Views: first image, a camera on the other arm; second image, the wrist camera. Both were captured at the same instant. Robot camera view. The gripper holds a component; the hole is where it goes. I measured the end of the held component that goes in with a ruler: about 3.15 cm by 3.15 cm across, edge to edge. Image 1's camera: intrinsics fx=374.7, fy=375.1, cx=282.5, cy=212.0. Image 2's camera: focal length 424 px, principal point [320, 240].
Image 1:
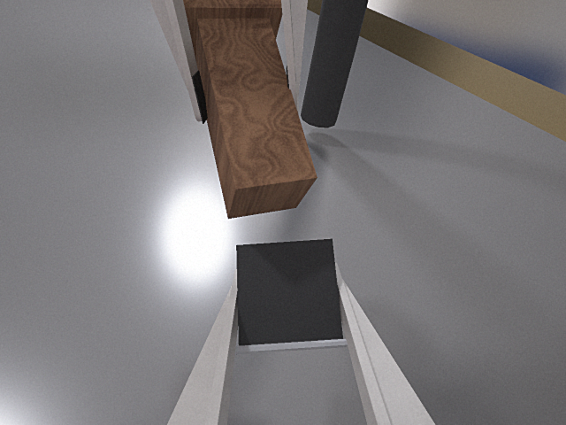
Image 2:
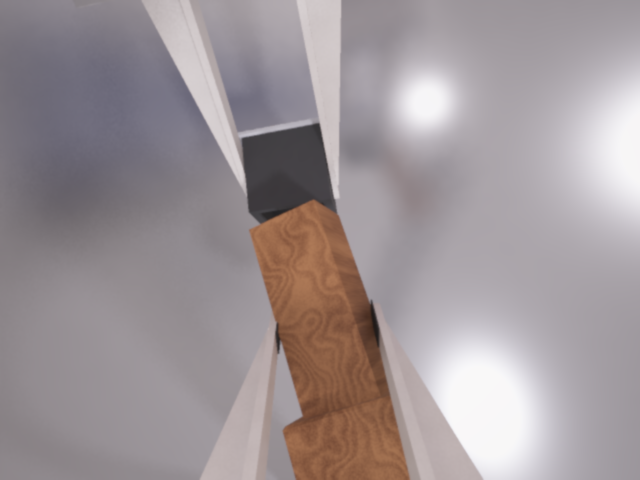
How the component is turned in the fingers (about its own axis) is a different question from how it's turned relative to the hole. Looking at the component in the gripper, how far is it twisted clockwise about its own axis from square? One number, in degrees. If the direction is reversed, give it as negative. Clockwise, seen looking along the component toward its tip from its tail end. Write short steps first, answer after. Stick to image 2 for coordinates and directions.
Across its tip, its midline runs from [266, 235] to [327, 208]
Square in the fingers, that would run from [262, 232] to [329, 211]
So it's rolled about 21° anticlockwise
=> -21
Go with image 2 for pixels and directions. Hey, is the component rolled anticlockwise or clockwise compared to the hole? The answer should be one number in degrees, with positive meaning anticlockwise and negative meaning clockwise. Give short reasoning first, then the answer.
Across its tip, its midline runs from [266, 235] to [327, 208]
Matched to the hole, that would run from [263, 233] to [329, 210]
So it's rolled about 14° anticlockwise
=> 14
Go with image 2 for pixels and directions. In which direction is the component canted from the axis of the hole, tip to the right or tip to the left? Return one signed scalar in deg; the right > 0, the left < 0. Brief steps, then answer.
Tip at [296, 222]
50 mm back along its center line: [331, 330]
If it were straight, that would be at [310, 335]
The difference has a component of 21.2 px to the right
At about 2.39 px/mm, that's 21.2 / 2.39 = 8.9 mm
Its tail end leans asin(8.9 / 50) = 10° that way, so its tip points to the left
=> -10
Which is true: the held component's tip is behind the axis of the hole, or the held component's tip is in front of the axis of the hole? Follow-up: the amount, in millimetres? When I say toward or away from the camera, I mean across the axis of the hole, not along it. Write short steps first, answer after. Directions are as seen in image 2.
Image 2: tip at [296, 222], hole at [297, 217]
Image 1: tip at [269, 199], hole at [285, 252]
Let g be the gap along the axis, d the offset away from image 2's camera, and s the offset to the right in image 2
s ≈ -0.7 mm
In image 2 it looks 2.2 mm out along the axis: 0.96 g + 0.3 d = 2.2
In image 1 it looks 21.5 mm out along the axis: 0.98 g - 0.22 d - 0.03 s = 21.5
Solving: g = 13.7 mm, d = -36.5 mm
=> in front, 36.5 mm
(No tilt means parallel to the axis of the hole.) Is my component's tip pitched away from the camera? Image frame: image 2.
Yes.
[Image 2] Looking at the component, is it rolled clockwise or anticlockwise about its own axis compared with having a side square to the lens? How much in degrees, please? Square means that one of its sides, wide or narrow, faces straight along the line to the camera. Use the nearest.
anticlockwise, 20°
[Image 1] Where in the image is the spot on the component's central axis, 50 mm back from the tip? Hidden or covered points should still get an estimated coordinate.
[243, 96]
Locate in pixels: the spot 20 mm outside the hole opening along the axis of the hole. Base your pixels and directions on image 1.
[282, 213]
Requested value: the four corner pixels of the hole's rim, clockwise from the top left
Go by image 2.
[260, 213], [323, 202], [329, 220], [274, 229]
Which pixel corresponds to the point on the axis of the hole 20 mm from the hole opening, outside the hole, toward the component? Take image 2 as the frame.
[301, 252]
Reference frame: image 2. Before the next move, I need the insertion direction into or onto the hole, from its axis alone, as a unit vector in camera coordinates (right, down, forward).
[-0.13, -0.96, 0.24]
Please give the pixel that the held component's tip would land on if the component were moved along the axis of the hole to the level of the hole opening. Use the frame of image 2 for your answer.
[292, 193]
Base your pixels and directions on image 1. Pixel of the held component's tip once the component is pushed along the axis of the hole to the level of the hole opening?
[271, 232]
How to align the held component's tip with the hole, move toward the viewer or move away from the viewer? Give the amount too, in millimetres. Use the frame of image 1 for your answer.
away, 37.0 mm
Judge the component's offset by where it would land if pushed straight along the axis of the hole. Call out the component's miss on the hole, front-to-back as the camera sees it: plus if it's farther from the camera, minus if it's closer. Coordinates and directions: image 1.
-37.0 mm
